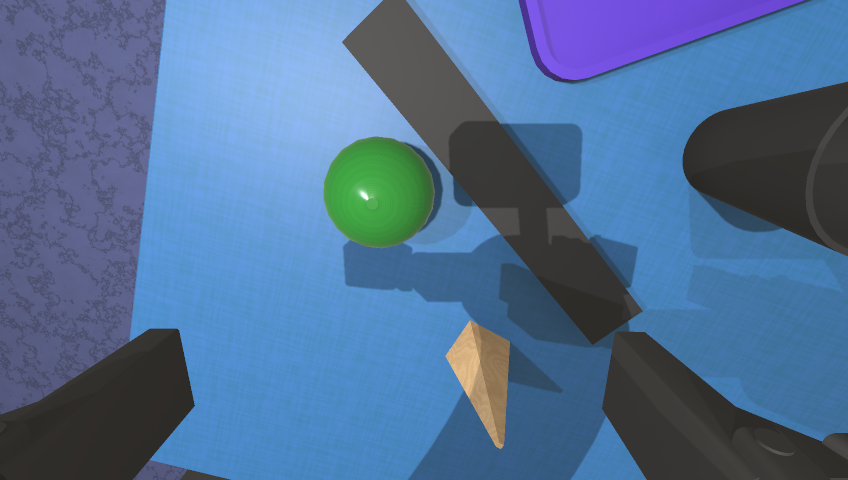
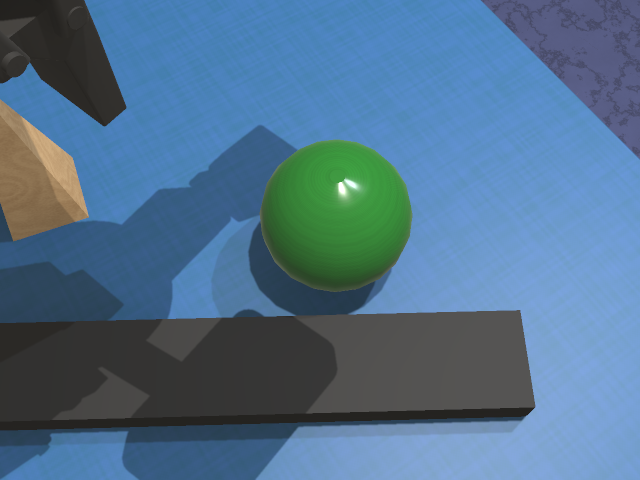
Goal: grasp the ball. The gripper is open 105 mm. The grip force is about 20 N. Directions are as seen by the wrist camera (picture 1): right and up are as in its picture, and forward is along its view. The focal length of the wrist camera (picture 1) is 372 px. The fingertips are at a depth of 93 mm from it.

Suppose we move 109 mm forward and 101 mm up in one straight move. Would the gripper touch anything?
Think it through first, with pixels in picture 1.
Path of the gripper's tip: (397, 370) to (411, 113)
Height above the table: 185 mm to 52 mm
Nothing is in the way.
Answer: No

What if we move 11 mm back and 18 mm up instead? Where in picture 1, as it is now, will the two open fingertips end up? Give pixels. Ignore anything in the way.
(155, 305) and (633, 308)

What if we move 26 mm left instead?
(82, 369) and (503, 372)

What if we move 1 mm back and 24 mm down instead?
(184, 468) and (609, 471)

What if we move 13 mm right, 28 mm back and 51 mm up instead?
(159, 135) and (762, 138)
